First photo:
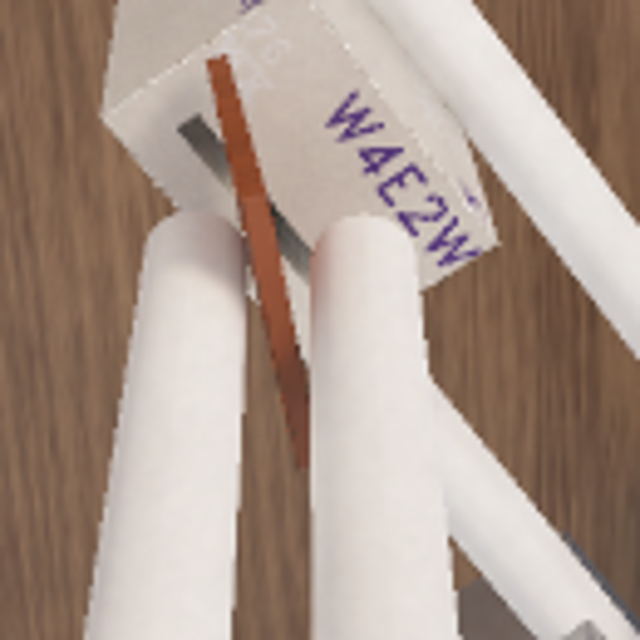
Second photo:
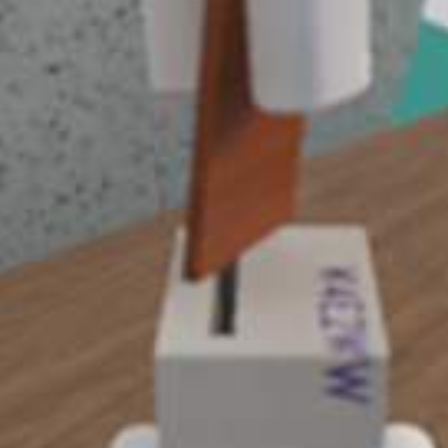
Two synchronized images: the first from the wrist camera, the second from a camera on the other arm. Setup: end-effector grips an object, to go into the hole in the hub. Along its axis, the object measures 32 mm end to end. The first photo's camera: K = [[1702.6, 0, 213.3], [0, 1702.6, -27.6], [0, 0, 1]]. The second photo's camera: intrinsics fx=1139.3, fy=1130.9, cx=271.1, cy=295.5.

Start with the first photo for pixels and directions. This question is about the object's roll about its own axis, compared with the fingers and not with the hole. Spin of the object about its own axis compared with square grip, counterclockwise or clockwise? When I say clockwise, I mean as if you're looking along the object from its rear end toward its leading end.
counterclockwise

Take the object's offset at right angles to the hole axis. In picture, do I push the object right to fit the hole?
Yes

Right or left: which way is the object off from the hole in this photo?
It's off to the left.

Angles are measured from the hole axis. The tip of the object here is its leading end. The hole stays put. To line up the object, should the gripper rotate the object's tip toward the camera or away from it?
Rotate the tip 4° toward the camera.

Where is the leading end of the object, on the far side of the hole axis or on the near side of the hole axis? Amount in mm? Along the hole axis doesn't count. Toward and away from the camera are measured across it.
near side, 5.5 mm

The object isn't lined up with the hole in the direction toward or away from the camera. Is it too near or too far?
Too near

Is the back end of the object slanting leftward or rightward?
It slants rightward.

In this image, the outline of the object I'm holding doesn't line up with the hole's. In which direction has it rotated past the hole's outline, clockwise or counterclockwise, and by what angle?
Clockwise, 26°.

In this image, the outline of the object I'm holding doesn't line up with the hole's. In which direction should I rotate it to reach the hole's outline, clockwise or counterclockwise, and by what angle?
Counterclockwise, 26°.
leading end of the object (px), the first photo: [240, 172]
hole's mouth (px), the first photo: [263, 212]
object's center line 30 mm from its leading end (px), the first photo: [280, 323]
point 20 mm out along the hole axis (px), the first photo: [269, 324]
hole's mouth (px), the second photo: [226, 285]
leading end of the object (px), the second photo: [240, 249]
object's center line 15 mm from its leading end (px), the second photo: [253, 124]
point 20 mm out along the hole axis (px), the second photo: [222, 110]
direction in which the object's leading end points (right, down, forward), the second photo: [-0.11, 0.90, 0.42]
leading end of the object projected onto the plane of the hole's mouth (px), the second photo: [240, 265]
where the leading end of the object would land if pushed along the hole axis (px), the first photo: [240, 162]

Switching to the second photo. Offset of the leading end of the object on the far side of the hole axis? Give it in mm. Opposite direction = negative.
5.6

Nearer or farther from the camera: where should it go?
nearer
